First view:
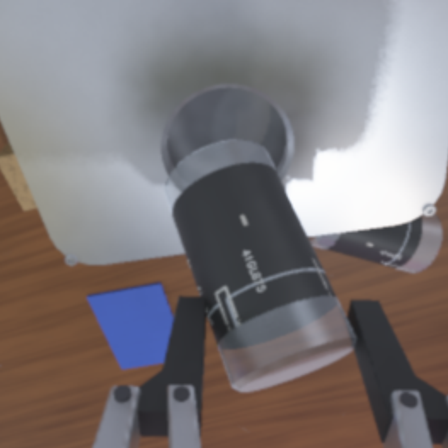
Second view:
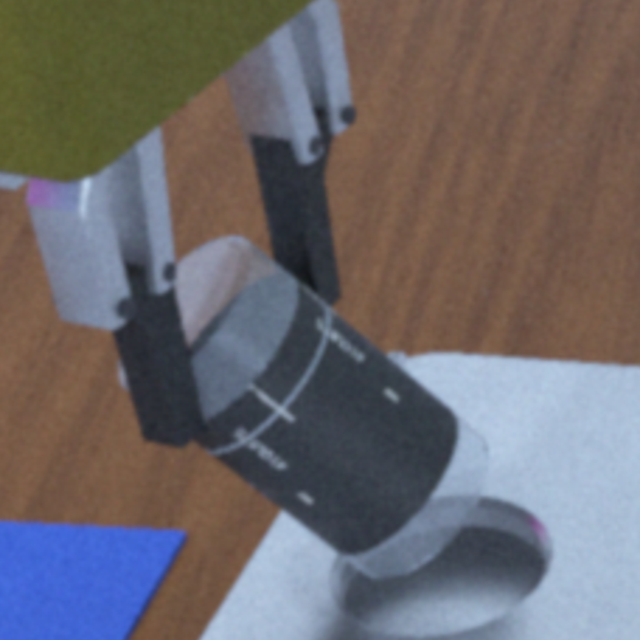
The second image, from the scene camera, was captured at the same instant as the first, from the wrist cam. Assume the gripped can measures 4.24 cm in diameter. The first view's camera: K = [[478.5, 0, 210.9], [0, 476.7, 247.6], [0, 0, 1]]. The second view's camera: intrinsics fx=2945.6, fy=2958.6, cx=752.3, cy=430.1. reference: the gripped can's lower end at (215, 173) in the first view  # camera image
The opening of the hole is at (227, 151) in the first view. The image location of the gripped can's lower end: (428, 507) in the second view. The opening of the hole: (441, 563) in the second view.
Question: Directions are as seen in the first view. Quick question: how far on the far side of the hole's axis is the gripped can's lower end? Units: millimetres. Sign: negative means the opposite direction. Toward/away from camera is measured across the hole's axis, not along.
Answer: 3.6
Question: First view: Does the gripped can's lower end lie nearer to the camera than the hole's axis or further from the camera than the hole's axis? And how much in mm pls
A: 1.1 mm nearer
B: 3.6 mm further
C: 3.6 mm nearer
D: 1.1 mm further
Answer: B
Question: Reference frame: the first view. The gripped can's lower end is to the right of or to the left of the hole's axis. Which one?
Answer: left
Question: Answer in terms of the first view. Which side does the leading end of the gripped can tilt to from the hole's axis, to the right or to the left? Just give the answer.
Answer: left
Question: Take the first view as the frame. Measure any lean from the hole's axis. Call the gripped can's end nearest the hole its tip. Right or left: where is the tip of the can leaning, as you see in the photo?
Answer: left
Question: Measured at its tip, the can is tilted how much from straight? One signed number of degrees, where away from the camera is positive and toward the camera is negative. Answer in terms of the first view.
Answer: -31°
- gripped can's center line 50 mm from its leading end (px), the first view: (263, 289)
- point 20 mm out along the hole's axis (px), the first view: (229, 173)
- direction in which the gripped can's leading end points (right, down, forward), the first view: [-0.32, -0.86, 0.40]
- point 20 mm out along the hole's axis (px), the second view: (427, 495)
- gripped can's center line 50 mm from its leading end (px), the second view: (273, 383)
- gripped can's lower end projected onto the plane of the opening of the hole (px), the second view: (436, 547)
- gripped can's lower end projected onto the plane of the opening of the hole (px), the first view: (215, 160)
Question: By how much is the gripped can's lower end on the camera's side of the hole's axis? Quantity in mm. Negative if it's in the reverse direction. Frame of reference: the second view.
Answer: -6.4
